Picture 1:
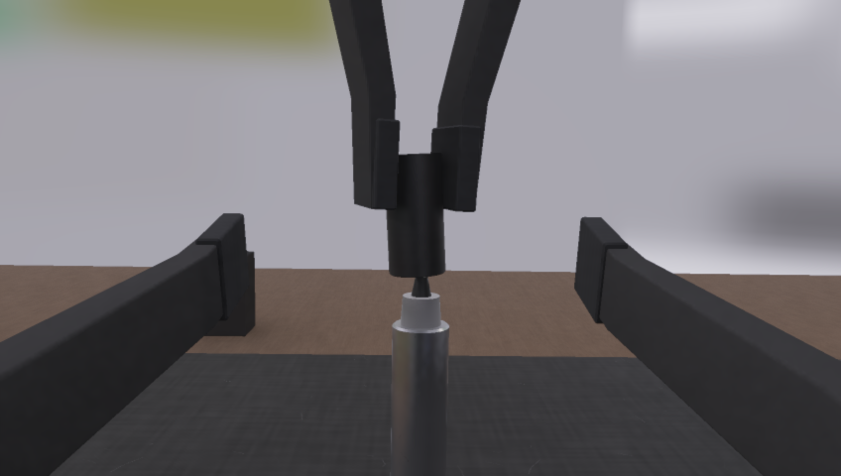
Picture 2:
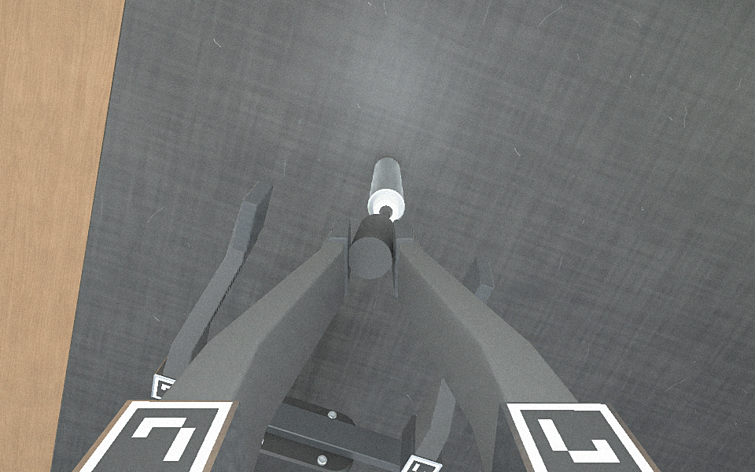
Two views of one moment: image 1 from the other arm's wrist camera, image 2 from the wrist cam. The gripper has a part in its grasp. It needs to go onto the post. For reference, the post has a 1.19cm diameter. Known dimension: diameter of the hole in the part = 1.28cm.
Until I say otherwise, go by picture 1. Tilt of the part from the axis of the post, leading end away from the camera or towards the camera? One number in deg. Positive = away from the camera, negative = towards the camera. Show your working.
If it were straight, the part would be seen about 80° from end-on
It's seen about 80° from end-on
Its tail end leans 80 - 80 = 0°
Answer: 0
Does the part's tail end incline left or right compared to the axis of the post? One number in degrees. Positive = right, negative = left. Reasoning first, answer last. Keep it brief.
Leading end at (417, 272)
30 mm back along its center line: (412, 163)
If it were straight, that would be at (419, 163)
The difference has a component of 6.3 px left
At about 3.7 px/mm, that's 6.3 / 3.7 = 1.7 mm
Its tail end leans asin(1.7 / 30) = 3° that way, so its leading end points right
Answer: -3
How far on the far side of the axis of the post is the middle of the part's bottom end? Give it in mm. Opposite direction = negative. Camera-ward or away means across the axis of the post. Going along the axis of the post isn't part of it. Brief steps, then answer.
Picture 1: leading end at (417, 272), post at (421, 276)
Picture 2: leading end at (377, 231), post at (385, 215)
Let g be the gap along the axis, d the offset away from picture 1's camera, and s the offset to the right in picture 1
s ≈ -1.2 mm
In picture 1 it looks 1.1 mm out along the axis: 0.98 g + 0.18 d = 1.1
In picture 2 it looks 6.8 mm out along the axis: 0.27 g - 0.91 d + 0.32 s = 6.8
Solving: g = 2.4 mm, d = -7.2 mm
Answer: -7.2
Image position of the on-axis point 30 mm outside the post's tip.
(423, 171)
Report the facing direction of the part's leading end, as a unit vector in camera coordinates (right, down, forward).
[0.04, 0.99, 0.12]
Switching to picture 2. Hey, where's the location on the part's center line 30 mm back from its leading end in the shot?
(370, 255)
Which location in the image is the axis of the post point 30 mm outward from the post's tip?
(385, 237)
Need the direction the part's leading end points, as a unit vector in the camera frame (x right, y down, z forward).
[0.08, -0.29, 0.95]
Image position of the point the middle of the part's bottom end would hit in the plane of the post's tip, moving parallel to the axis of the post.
(377, 230)
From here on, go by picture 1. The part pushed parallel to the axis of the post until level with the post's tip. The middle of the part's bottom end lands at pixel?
(417, 281)
